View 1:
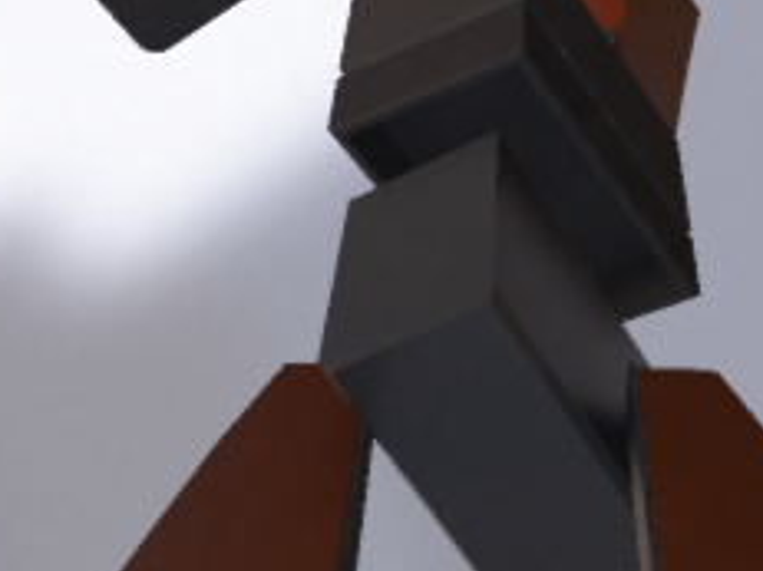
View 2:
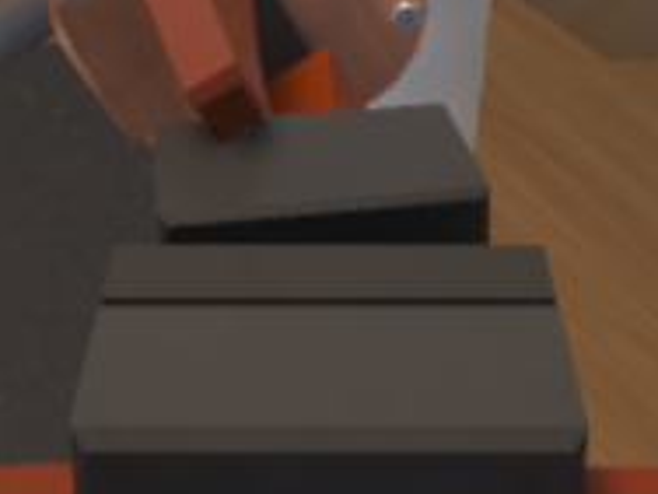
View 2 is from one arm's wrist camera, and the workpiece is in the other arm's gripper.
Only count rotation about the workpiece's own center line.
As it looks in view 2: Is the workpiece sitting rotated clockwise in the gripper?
Yes

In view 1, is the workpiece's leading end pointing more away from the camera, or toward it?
Away

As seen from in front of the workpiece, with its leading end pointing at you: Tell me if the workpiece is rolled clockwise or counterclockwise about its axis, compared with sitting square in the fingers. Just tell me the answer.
Clockwise

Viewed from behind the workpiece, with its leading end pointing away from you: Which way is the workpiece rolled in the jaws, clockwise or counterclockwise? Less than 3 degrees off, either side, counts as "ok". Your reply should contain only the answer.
Counterclockwise
